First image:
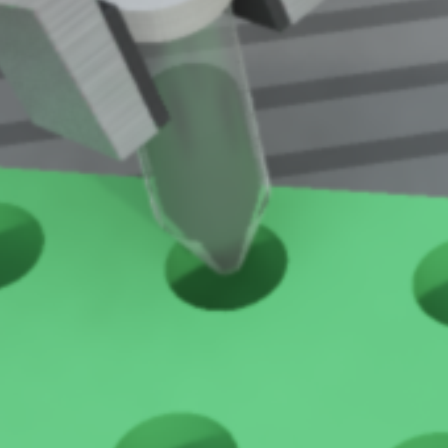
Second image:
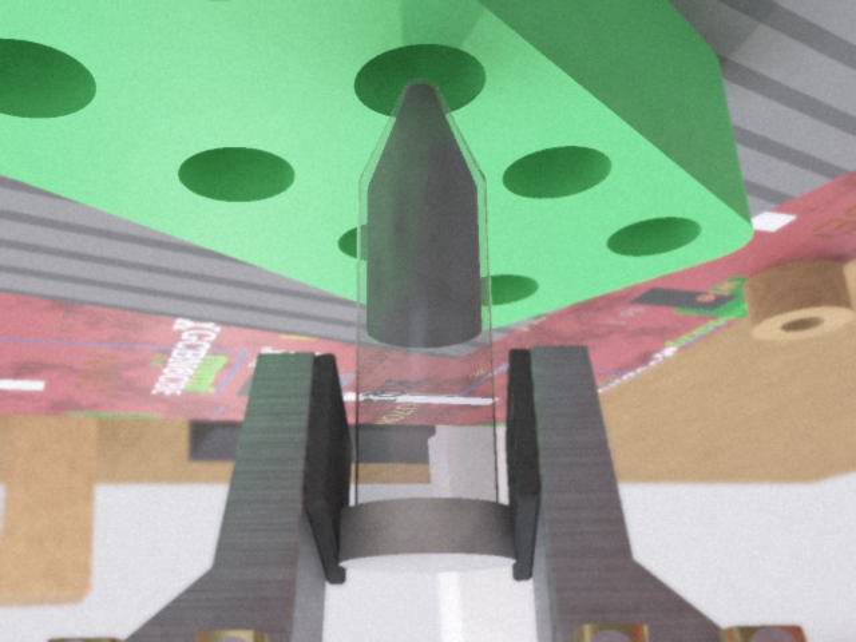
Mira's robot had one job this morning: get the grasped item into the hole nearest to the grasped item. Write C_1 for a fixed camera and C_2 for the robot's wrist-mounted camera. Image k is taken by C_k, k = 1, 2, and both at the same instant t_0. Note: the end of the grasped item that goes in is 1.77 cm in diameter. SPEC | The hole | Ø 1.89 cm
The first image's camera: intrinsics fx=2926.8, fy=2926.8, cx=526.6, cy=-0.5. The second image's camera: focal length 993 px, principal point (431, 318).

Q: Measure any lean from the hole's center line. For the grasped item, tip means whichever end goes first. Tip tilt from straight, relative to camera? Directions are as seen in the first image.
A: 2° away from the camera.

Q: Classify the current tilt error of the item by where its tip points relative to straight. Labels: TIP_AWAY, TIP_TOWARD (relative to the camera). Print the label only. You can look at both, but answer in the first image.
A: TIP_AWAY

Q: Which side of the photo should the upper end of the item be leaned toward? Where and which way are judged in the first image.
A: The right.
